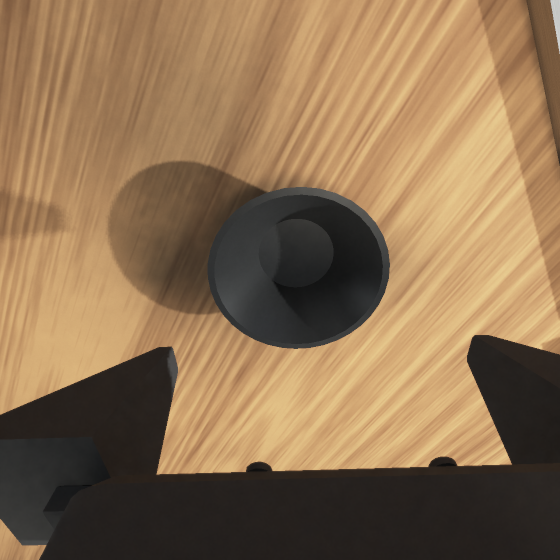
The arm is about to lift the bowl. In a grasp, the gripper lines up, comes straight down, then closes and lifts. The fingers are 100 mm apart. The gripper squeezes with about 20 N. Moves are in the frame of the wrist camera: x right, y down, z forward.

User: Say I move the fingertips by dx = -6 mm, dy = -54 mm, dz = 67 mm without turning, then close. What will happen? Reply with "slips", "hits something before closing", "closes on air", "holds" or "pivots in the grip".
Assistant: holds

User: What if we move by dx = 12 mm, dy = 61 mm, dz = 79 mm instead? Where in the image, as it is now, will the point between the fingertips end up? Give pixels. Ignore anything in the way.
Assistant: (324, 429)

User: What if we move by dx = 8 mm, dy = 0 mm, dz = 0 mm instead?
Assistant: (345, 352)

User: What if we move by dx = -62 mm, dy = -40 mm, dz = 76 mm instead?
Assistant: (194, 253)

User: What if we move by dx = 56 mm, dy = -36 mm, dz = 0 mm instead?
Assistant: (484, 247)

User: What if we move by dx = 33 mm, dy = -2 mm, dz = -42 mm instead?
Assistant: (496, 385)

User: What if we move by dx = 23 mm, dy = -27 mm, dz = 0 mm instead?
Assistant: (387, 273)

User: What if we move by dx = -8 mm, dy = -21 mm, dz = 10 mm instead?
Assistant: (295, 290)
